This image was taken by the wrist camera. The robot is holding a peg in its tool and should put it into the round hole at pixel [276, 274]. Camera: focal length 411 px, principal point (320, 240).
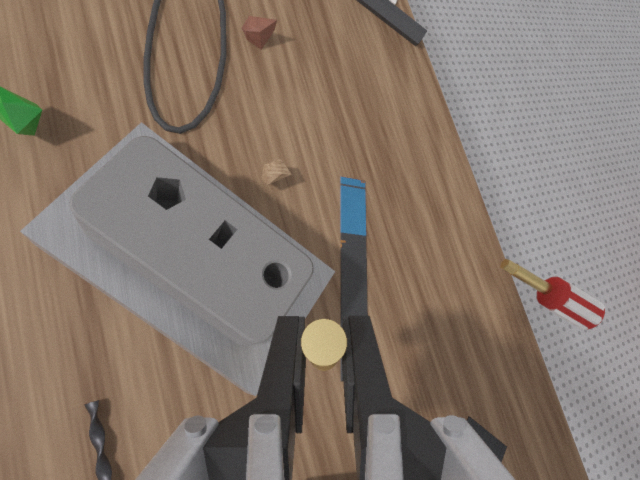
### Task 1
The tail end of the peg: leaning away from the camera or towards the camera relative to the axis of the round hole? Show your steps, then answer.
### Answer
If it were straight, the peg would be seen about 21° from end-on
It's seen about 3° from end-on
Its tail end leans 21 - 3 = 18° towards the camera, so its tip points away from the camera
Final answer: Towards
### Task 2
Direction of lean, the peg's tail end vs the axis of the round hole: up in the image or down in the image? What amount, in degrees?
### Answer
Up, 10°
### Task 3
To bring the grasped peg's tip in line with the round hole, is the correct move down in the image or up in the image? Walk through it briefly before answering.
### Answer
Tip at (324, 355), round hole at (276, 274)
Gap along the axis ≈ 32.1 mm
Pushed straight in, it lands at (300, 356)
Its miss has a component of 85.5 px down in the image
Scale that way ≈ 2.02 px/mm
Offset = 85.5 / 2.02 = 42.3 mm
Final answer: Up
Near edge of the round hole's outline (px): (264, 278)
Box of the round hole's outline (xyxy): [264, 262, 289, 287]
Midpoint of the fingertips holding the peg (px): (323, 338)
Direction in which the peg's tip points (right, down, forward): [0.01, 0.32, 0.95]
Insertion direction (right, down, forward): [-0.35, 0.27, 0.90]
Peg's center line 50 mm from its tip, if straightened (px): (381, 353)
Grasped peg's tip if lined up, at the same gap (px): (295, 260)
